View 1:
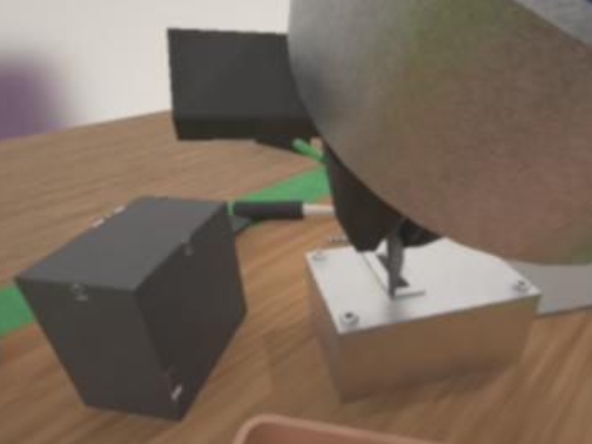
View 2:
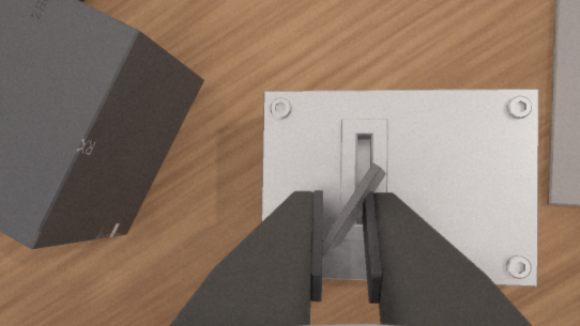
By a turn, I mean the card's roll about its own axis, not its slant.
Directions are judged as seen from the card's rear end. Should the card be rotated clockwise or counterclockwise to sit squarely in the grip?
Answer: counterclockwise
